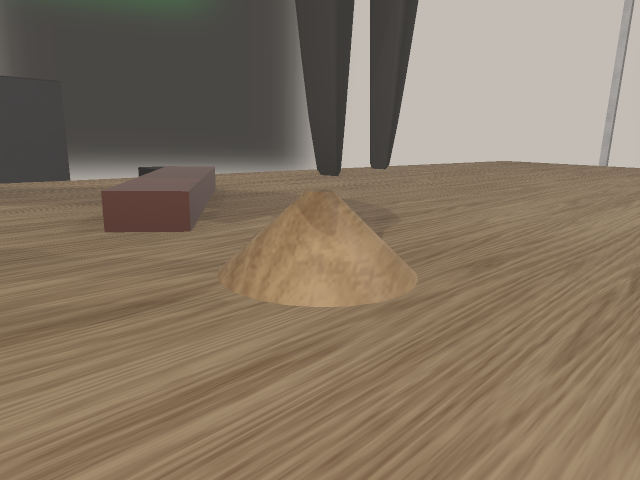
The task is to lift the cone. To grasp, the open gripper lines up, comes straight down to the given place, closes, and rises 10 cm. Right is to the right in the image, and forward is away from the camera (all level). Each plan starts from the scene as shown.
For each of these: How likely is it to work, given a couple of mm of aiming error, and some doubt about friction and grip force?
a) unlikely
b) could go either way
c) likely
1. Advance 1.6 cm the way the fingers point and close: a
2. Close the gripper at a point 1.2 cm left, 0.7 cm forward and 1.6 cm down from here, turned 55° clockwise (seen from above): a
